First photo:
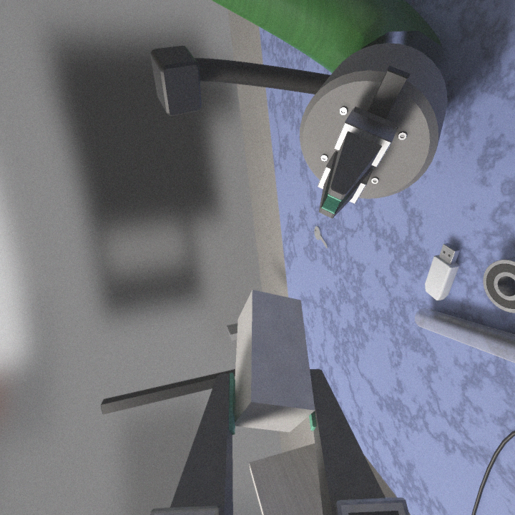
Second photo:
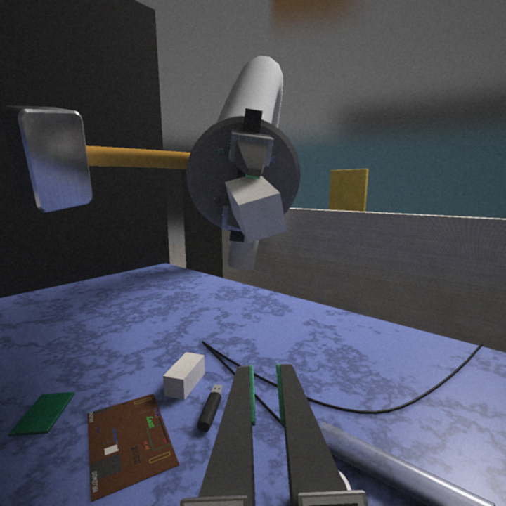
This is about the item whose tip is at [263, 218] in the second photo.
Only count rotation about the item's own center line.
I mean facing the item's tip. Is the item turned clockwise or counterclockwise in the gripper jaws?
counterclockwise
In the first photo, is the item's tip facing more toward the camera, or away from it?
away
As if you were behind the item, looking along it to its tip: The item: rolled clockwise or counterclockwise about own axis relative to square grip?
clockwise
